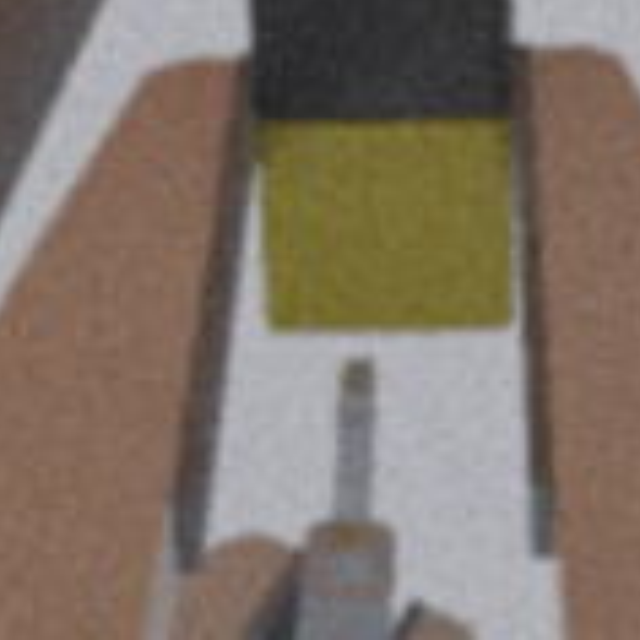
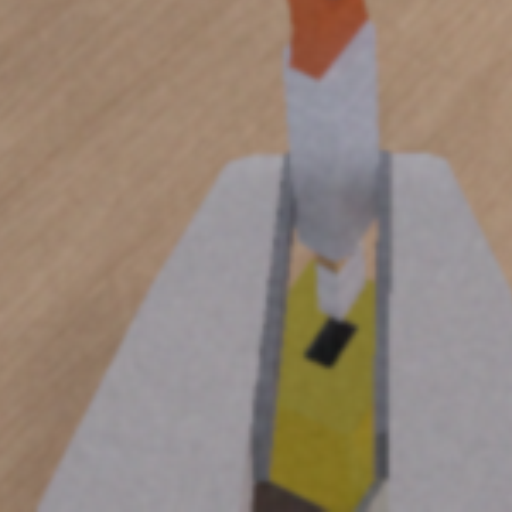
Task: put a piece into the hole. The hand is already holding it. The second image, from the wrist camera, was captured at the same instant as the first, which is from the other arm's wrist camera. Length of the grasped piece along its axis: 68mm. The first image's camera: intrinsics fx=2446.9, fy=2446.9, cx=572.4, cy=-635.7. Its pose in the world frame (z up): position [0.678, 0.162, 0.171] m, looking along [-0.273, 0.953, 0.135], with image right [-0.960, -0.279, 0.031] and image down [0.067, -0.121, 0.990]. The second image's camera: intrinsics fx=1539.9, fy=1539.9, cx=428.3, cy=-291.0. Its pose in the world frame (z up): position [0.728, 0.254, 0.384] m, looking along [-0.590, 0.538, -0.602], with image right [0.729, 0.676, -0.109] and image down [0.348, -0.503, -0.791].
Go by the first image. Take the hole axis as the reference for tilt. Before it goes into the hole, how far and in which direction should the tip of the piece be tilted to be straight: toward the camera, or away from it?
4° toward the camera
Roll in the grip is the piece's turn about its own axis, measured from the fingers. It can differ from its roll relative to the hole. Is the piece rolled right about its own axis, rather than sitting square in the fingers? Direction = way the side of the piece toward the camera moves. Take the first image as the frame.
Yes
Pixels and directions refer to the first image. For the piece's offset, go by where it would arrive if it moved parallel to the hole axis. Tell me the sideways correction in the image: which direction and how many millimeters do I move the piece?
Right, 2.6 mm
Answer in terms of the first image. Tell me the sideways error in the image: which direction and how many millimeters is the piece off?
Left, 2.6 mm
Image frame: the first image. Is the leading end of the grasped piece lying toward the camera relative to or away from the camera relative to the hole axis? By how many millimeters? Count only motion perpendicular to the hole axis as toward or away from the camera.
Toward, 0.9 mm
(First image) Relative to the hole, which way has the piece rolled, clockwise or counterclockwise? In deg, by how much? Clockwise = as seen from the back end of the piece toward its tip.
Clockwise, 2°
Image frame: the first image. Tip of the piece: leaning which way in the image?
Right
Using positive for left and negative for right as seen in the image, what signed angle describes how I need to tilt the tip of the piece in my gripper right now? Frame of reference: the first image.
5°
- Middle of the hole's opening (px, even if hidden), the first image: [397, 242]
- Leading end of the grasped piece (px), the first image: [358, 377]
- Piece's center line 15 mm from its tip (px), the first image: [347, 594]
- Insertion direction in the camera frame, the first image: [-0.01, -0.96, -0.28]
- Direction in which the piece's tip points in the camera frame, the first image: [0.06, -0.98, -0.20]
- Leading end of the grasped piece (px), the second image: [342, 301]
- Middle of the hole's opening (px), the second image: [330, 341]
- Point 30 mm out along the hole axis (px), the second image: [311, 122]
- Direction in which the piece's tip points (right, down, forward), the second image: [0.00, 0.81, 0.59]
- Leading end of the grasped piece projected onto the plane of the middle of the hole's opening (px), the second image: [347, 360]
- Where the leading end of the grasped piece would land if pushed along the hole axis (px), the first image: [353, 254]
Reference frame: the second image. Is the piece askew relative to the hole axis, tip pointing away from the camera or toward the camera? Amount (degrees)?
Away, 6°
